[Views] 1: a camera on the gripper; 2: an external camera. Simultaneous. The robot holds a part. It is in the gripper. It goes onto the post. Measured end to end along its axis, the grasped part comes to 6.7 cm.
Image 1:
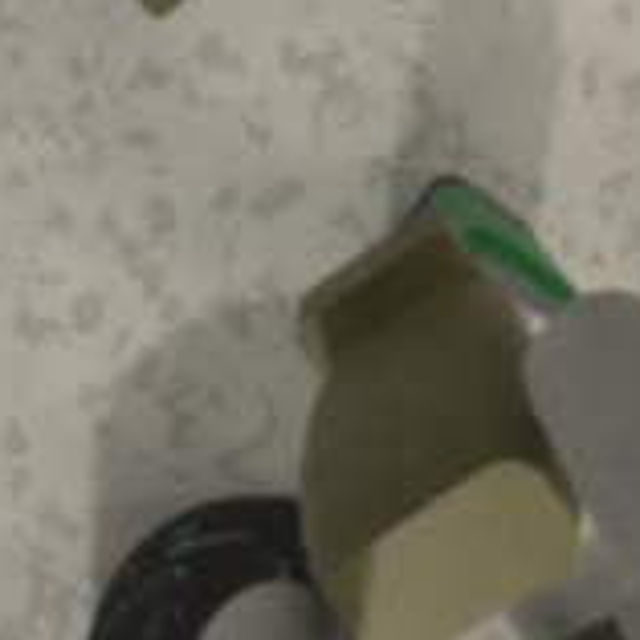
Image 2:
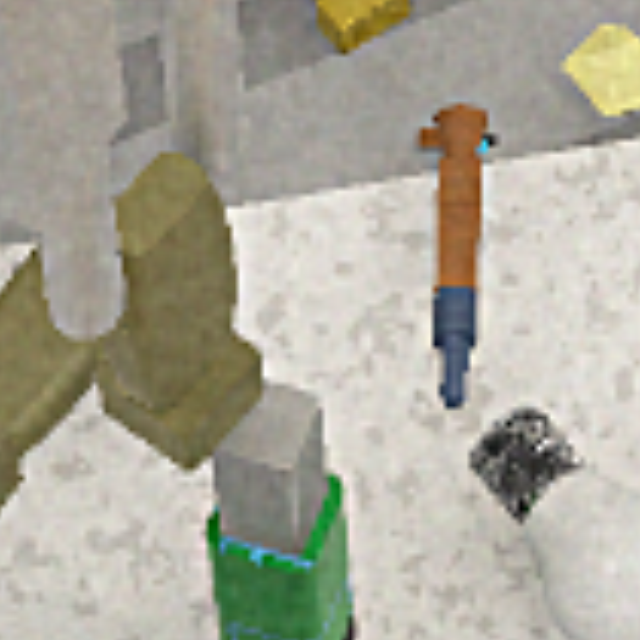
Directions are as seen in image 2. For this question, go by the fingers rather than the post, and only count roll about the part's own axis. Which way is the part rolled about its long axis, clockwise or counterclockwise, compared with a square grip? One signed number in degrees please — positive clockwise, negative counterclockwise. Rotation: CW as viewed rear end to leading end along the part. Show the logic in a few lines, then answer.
Across its leading end, its midline runs from (144, 443) to (221, 356)
Square in the fingers, that would run from (150, 446) to (216, 353)
So it's rolled about 7° clockwise
=> 7
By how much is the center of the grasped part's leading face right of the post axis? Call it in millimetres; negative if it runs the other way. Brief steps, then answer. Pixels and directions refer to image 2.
Leading end at (183, 399), post at (264, 421)
Gap along the axis ≈ 0.8 mm
Pushed straight on, it lands at (183, 402)
Its miss has a component of 78.0 px left
Scale that way ≈ 6.19 px/mm
Offset = 78.0 / 6.19 = 12.6 mm
=> -12.6
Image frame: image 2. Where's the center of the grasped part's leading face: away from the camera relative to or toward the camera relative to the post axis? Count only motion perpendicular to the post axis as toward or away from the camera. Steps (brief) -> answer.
Image 2: leading end at (183, 399), post at (264, 421)
Image 1: leading end at (415, 320), post at (518, 380)
Let g be the gap along the axis, d the offset away from image 2's camera, and s the offset to the right in image 2
s ≈ -12.6 mm
In image 2 it looks 4.8 mm out along the axis: 0.48 g + 0.88 d + 0.02 s = 4.8
In image 1 it looks -10.7 mm out along the axis: 0.27 g - 0.8 d + 0.53 s = -10.7
Solving: g = 0.8 mm, d = 5.3 mm
=> away
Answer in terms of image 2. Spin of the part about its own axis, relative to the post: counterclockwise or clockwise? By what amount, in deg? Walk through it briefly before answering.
Across its leading end, its midline runs from (144, 443) to (221, 356)
Matched to the post, that would run from (161, 451) to (205, 348)
So it's rolled about 19° clockwise
=> clockwise, 19°
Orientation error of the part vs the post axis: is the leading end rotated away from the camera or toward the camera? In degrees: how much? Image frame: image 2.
away, 3°
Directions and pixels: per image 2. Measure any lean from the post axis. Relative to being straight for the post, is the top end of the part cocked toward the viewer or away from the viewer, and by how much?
Toward the viewer, 3°
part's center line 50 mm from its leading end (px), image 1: (439, 482)
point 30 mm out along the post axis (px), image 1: (555, 461)
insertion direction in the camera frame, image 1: [0.01, -0.12, 0.99]
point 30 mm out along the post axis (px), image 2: (254, 328)
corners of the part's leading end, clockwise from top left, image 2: (175, 324), (268, 390), (191, 476), (98, 409)
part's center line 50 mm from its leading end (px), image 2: (161, 255)
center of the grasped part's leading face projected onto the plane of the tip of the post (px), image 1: (414, 318)
